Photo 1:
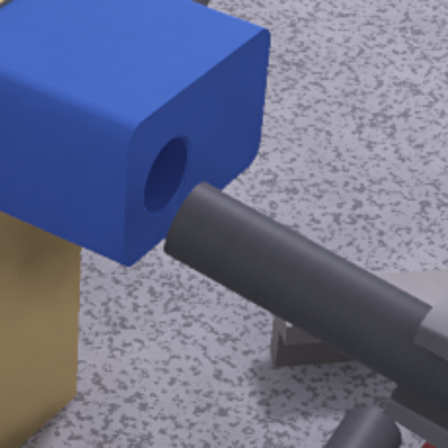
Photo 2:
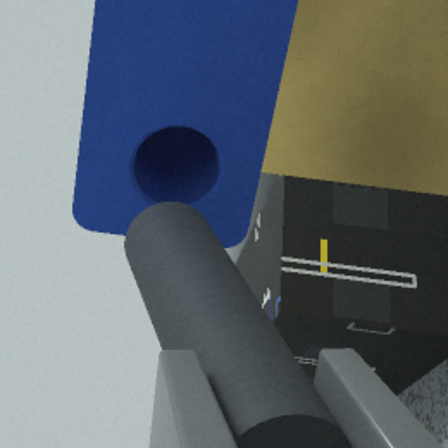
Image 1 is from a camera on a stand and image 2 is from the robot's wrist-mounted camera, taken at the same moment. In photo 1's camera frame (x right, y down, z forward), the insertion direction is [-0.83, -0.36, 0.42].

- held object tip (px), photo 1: [185, 218]
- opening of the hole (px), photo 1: [168, 176]
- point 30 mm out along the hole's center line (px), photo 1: [266, 216]
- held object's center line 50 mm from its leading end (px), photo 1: [356, 312]
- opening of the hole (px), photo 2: [176, 168]
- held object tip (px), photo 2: [167, 242]
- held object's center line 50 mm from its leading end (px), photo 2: [222, 350]
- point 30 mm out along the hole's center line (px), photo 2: [178, 220]
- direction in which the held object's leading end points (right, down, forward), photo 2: [-0.08, -0.40, 0.91]
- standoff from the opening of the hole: 14.1 mm
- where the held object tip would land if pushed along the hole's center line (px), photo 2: [167, 217]
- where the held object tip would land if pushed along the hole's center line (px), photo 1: [139, 198]
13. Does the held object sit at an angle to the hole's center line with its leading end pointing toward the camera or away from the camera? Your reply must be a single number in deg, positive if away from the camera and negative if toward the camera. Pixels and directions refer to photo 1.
-10
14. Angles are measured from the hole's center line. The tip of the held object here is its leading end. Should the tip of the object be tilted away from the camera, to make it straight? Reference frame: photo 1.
Yes
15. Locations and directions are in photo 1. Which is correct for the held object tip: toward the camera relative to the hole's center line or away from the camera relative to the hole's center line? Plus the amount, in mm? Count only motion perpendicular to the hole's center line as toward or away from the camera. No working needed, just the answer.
toward, 10.6 mm
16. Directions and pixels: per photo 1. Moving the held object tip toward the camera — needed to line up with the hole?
no
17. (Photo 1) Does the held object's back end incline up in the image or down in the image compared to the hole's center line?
down
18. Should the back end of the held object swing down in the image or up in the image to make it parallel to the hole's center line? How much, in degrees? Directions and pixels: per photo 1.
up, 6°
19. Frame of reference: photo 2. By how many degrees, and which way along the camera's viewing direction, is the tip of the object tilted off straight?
2° away from the camera
